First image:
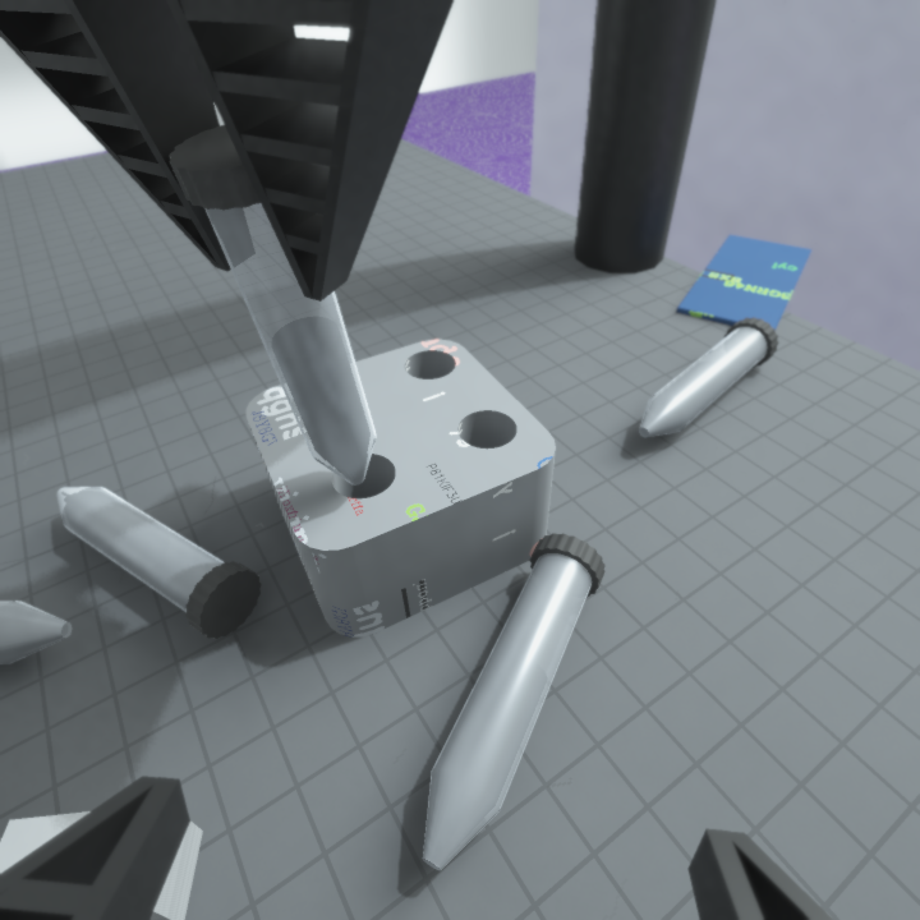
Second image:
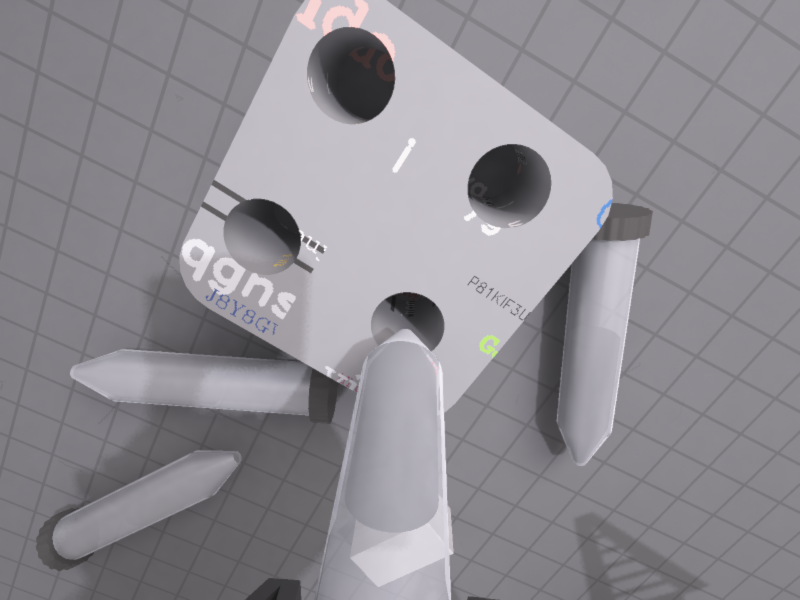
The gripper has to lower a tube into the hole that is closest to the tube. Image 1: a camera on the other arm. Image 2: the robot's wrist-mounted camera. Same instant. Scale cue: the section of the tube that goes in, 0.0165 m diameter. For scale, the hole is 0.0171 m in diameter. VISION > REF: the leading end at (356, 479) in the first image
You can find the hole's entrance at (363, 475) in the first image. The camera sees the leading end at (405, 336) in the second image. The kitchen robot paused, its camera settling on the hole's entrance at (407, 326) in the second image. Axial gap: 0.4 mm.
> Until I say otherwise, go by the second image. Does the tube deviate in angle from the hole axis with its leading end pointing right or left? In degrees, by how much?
0°

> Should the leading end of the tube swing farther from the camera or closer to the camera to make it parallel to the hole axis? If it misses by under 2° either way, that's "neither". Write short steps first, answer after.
If it were straight, the tube would be seen about 26° from end-on
It's seen about 32° from end-on
Its back end leans 32 - 26 = 6° farther from the camera, so its leading end points closer to the camera
=> Farther

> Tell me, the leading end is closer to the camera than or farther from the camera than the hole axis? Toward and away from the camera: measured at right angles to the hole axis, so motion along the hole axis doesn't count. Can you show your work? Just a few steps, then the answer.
The second image: leading end at (405, 336), hole at (407, 326)
The first image: leading end at (356, 479), hole at (363, 475)
Let g be the gap along the axis, d the offset away from the second image's camera, and s the offset to the right in the second image
s ≈ -0.4 mm
In the second image it looks 2.3 mm out along the axis: 0.42 g + 0.91 d = 2.3
In the first image it looks -0.6 mm out along the axis: 0.72 g - 0.47 d - 0.51 s = -0.6
Solving: g = 0.4 mm, d = 2.3 mm
=> Farther
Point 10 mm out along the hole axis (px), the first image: (357, 447)
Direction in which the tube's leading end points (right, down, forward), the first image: [0.10, 0.66, 0.75]
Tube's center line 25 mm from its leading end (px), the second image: (399, 407)
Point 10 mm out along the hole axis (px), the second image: (406, 346)
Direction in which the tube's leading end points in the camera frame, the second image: [0.05, -0.47, 0.88]
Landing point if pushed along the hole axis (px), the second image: (405, 335)
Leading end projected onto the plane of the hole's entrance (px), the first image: (356, 480)
